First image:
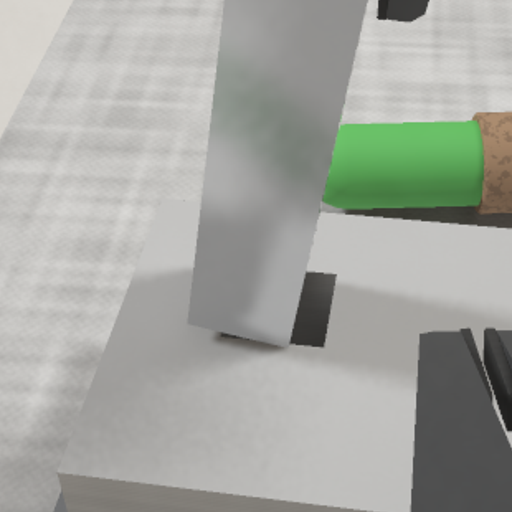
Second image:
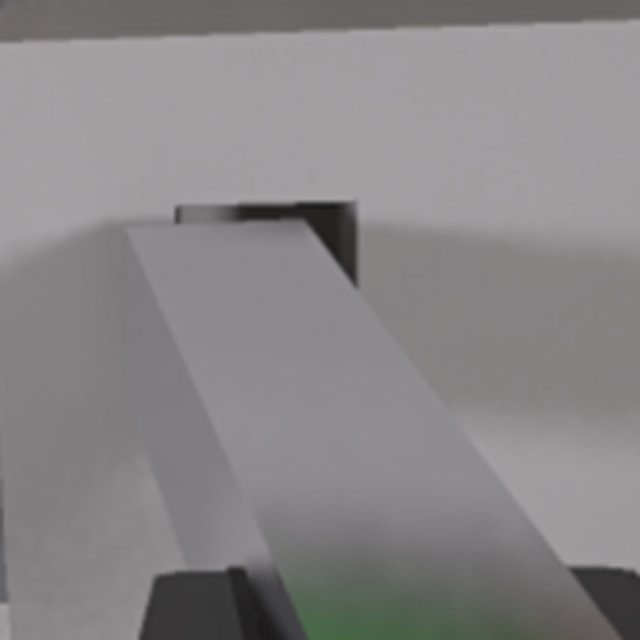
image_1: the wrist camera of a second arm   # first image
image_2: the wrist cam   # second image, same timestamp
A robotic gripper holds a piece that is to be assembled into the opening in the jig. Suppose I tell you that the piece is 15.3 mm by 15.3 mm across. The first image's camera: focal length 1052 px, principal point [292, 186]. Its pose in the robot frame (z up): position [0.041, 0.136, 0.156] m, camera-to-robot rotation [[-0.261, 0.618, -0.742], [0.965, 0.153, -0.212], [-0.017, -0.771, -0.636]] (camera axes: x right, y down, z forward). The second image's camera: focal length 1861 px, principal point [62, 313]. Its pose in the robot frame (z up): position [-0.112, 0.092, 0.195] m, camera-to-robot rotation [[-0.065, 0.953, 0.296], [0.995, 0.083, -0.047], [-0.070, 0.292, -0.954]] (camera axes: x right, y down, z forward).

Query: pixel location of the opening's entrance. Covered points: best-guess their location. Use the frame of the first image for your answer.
[280, 304]
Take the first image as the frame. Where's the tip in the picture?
[248, 297]
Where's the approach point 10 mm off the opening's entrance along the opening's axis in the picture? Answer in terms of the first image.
[278, 257]
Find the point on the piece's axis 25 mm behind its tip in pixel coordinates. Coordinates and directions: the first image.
[269, 180]
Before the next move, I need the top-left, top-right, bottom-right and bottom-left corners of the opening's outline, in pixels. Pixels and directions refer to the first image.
[240, 264], [336, 274], [324, 347], [220, 336]
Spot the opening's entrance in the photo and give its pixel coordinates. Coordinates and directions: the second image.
[267, 290]
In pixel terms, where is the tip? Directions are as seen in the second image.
[213, 308]
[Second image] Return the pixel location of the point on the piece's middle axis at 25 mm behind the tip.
[273, 422]
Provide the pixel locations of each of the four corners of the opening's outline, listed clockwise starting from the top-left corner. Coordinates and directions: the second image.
[174, 205], [357, 200], [357, 373], [179, 376]
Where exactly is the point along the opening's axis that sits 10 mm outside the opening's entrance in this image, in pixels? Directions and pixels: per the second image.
[271, 324]
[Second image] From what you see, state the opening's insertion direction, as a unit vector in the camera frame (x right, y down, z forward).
[0.07, -0.29, 0.95]
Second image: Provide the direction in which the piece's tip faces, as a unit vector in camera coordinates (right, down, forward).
[-0.10, -0.34, 0.93]
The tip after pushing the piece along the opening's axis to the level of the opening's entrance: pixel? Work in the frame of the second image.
[213, 301]
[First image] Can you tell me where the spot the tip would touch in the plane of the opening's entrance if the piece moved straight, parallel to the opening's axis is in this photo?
[249, 305]
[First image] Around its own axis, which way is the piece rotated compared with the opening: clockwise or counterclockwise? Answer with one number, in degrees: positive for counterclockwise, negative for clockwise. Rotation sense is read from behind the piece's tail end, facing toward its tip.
-2
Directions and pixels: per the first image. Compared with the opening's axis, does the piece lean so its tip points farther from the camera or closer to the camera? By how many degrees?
5 degrees farther
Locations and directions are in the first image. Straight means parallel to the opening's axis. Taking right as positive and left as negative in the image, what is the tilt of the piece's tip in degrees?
-9°
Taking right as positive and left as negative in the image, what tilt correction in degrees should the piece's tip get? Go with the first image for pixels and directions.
9°
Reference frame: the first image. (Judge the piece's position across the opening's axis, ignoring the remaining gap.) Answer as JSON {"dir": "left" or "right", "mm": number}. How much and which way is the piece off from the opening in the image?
{"dir": "left", "mm": 4.8}
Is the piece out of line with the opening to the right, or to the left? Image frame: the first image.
left
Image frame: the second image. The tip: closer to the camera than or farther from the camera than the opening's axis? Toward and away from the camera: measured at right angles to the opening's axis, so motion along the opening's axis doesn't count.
farther
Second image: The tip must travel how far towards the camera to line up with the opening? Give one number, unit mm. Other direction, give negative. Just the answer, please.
+0.7
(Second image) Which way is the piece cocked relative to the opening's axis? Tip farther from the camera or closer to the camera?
closer
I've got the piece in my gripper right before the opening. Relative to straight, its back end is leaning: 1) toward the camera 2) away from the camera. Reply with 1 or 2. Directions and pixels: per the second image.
2
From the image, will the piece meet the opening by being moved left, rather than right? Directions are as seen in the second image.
No
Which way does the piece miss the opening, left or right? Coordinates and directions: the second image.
left
